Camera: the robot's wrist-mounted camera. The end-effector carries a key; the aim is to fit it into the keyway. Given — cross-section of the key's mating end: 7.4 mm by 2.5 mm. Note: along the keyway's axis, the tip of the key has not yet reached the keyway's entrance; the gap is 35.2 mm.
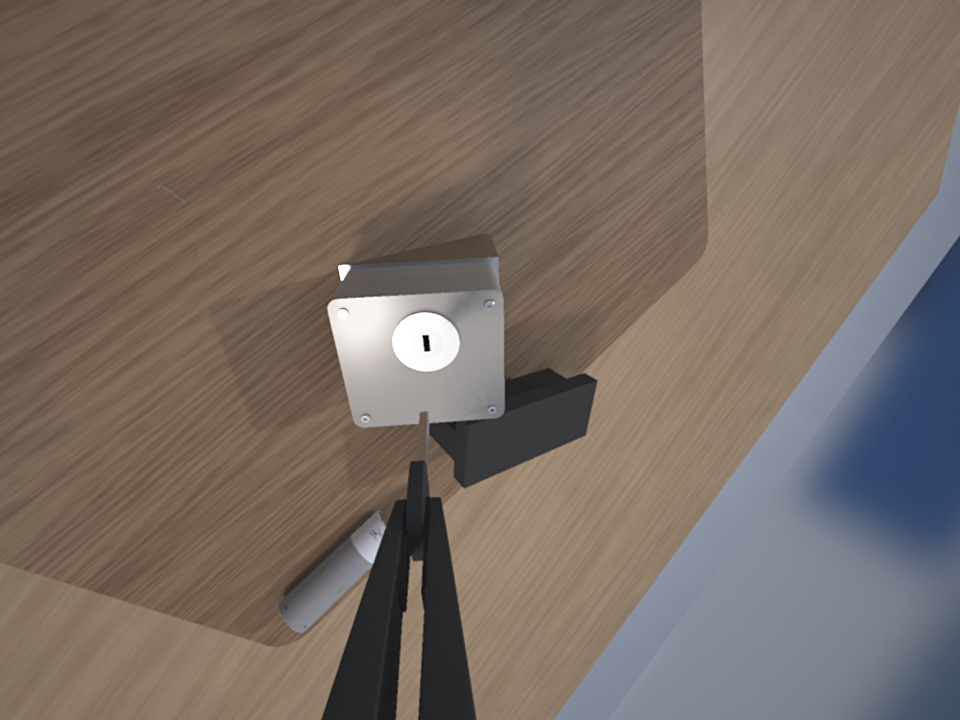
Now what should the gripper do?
Shift the key 1.3 mm left and 7.6 mm toward the camera. Then guide it straight in.
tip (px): (425, 414)
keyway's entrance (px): (426, 343)
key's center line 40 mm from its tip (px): (419, 515)
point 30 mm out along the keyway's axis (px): (423, 386)
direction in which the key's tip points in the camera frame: [-0.07, -0.53, 0.85]
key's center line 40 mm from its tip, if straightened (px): (419, 513)
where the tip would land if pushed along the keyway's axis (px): (428, 360)
